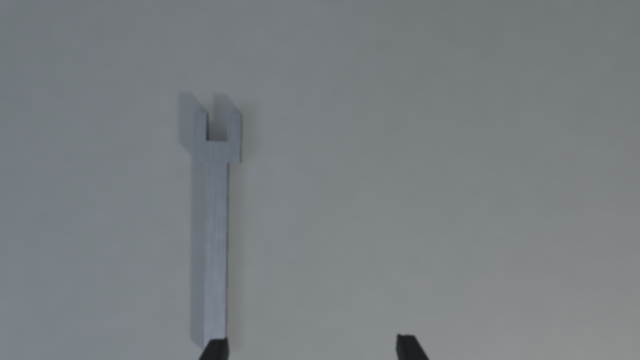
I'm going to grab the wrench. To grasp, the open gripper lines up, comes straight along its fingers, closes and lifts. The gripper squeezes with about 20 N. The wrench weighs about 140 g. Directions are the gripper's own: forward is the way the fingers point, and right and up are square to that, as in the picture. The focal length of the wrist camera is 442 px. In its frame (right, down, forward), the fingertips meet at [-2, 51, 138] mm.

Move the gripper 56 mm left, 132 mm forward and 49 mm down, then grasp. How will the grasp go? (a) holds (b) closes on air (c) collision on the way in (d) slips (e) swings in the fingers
a

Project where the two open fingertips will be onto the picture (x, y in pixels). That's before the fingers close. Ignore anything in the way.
[180, 245] and [264, 244]

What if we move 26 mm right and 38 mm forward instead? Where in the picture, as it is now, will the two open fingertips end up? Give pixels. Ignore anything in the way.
[311, 270] and [444, 267]

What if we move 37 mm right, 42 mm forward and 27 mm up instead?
[340, 203] and [478, 201]

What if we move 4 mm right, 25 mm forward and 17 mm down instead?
[253, 328] and [390, 325]

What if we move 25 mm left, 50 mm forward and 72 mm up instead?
[161, 78] and [312, 77]

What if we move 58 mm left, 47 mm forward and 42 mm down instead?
[122, 337] and [240, 334]

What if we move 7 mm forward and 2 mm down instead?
[232, 333] and [391, 330]

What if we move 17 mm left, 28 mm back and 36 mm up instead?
[115, 319] and [354, 314]
